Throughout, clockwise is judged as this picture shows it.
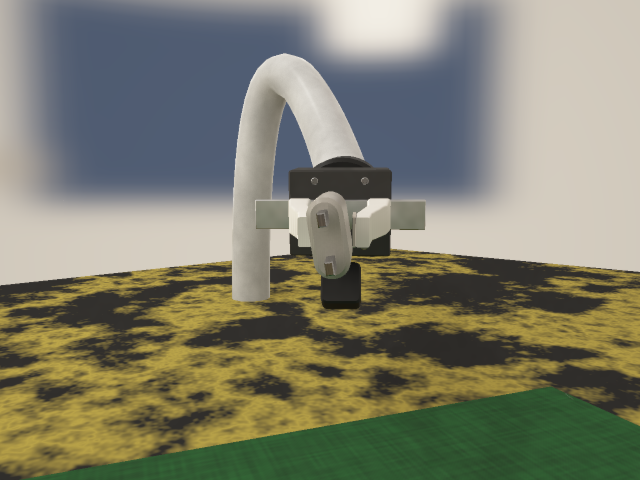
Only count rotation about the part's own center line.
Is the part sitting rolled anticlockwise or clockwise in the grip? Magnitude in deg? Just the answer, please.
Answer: anticlockwise, 8.9°
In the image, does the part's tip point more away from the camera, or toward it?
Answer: toward
